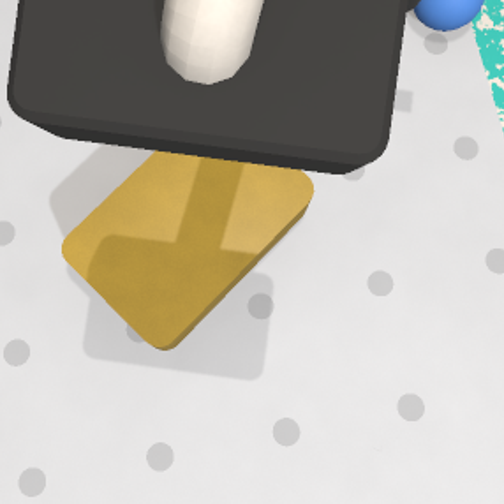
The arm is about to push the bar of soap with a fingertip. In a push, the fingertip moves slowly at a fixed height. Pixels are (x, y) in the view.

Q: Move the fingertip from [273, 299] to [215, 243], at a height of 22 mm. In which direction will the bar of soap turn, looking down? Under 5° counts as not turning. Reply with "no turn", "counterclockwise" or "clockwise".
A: no turn
